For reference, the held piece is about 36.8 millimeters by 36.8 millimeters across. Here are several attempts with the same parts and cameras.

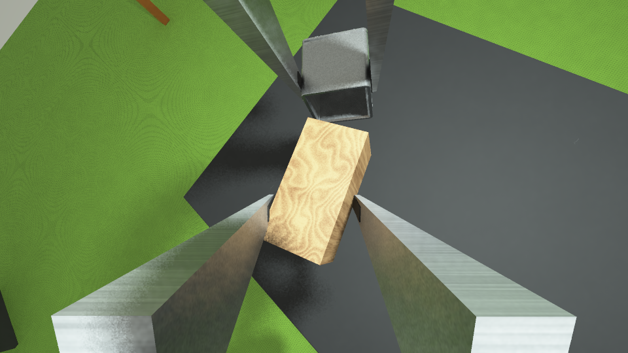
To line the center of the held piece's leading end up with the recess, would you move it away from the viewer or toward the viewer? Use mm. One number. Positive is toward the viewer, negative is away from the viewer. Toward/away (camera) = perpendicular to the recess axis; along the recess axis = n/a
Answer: -21

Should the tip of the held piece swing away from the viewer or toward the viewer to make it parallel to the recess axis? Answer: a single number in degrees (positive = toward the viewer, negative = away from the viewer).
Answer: -2

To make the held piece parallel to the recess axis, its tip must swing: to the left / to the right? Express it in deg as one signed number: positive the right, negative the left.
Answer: -21

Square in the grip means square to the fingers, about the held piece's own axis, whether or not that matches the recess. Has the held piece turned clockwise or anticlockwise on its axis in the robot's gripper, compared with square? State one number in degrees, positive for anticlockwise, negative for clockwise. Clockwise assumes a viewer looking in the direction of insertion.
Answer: 15
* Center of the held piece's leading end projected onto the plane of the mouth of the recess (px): (340, 91)
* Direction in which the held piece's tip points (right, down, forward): [0.36, -0.92, 0.16]
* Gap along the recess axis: 33 mm

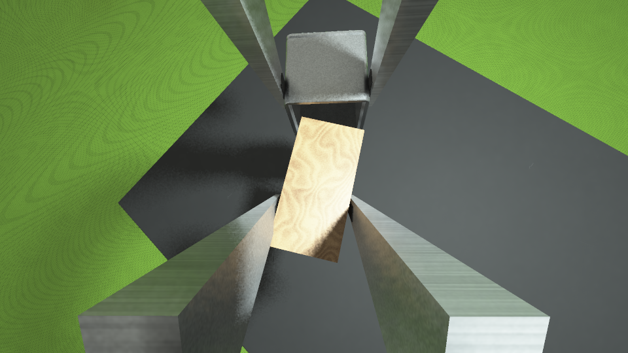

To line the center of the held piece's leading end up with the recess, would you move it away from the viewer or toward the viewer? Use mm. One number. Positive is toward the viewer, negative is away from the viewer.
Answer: 7

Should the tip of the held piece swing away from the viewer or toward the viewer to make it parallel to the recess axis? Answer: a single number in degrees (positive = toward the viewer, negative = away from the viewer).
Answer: 0

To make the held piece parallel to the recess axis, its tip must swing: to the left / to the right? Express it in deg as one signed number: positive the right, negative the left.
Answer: -13

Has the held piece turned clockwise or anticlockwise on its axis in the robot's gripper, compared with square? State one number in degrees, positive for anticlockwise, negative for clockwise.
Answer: 0
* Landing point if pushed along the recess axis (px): (330, 125)
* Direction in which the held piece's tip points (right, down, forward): [0.23, -0.95, 0.23]
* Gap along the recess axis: 7 mm

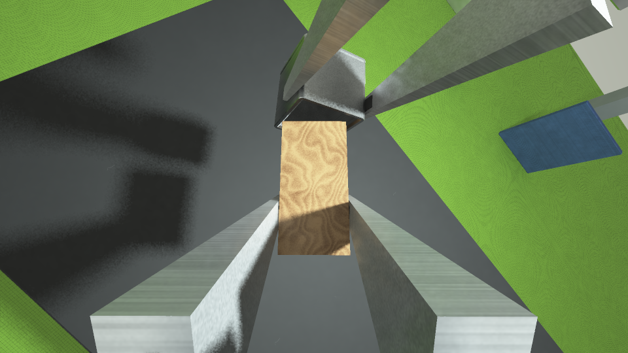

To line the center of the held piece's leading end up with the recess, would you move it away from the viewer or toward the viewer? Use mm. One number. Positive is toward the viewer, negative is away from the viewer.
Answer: -5

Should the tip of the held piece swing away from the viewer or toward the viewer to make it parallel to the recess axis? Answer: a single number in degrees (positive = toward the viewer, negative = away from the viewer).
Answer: -1

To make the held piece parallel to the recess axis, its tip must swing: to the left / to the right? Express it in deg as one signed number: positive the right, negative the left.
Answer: 4

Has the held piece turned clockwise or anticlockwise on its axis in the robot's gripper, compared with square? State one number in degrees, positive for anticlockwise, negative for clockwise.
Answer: 0
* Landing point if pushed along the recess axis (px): (315, 120)
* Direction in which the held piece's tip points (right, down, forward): [0.00, -0.97, 0.25]
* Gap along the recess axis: 10 mm

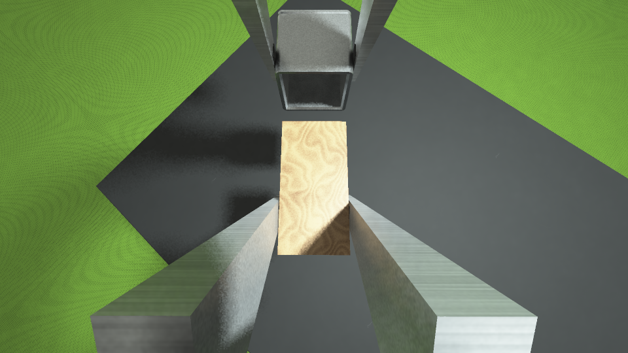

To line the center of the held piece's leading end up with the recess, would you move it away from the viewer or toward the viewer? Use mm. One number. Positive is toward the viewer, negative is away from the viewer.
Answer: 0

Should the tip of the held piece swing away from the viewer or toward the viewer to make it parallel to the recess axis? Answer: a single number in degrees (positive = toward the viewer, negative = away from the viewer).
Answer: 0

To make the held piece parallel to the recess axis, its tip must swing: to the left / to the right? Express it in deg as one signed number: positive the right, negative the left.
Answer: 0

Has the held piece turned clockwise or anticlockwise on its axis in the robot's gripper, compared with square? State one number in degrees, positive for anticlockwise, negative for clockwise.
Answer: 0
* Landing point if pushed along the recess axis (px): (314, 93)
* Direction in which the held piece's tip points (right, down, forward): [0.00, -0.97, 0.25]
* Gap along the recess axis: 30 mm

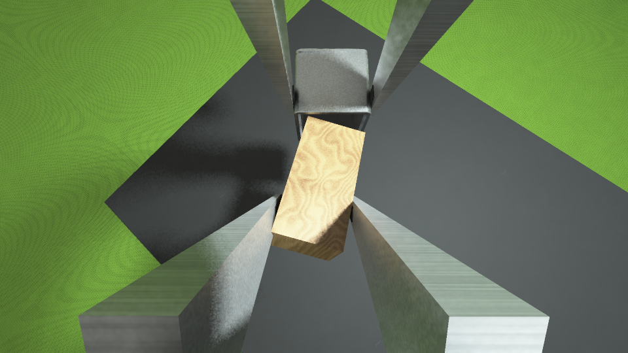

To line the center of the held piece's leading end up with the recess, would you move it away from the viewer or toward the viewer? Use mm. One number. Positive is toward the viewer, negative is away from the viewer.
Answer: 0

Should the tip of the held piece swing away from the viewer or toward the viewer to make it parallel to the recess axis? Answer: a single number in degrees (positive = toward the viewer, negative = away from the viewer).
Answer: 13

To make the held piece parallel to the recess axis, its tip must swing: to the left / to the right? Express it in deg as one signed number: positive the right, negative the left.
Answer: -13

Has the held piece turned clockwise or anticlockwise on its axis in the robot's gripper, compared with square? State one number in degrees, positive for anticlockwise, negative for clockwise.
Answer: -9
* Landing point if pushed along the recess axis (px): (330, 129)
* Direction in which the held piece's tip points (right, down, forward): [0.23, -0.87, 0.44]
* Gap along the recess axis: 8 mm

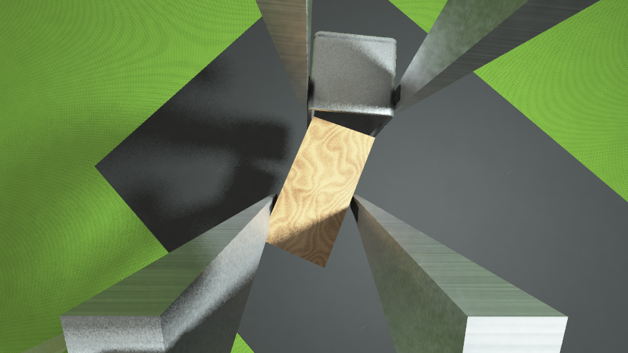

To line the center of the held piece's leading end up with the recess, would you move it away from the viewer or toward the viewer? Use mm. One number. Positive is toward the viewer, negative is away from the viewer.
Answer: 3

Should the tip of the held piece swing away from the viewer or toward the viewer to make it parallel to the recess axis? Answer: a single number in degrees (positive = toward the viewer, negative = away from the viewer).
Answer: 2

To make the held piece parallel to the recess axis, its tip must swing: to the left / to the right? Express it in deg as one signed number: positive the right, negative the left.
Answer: -17

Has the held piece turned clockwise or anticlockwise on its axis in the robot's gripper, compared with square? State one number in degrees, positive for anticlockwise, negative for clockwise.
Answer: 6
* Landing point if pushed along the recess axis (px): (343, 128)
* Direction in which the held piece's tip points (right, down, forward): [0.38, -0.91, 0.14]
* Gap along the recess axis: 6 mm

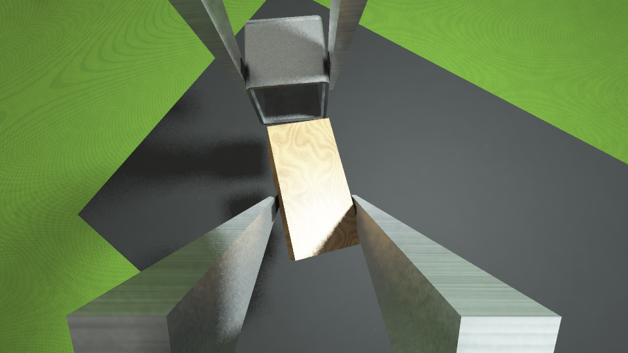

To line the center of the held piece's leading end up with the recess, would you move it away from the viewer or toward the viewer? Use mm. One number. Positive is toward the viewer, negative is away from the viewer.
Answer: 7

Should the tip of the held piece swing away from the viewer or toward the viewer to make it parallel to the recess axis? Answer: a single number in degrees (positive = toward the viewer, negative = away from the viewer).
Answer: 0

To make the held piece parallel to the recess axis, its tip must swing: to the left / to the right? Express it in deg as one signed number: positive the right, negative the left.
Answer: 8

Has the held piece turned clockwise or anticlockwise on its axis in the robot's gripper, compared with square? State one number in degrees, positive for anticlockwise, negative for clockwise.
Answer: -9
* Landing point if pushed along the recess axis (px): (293, 111)
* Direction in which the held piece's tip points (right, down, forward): [-0.23, -0.94, 0.25]
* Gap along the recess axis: 18 mm
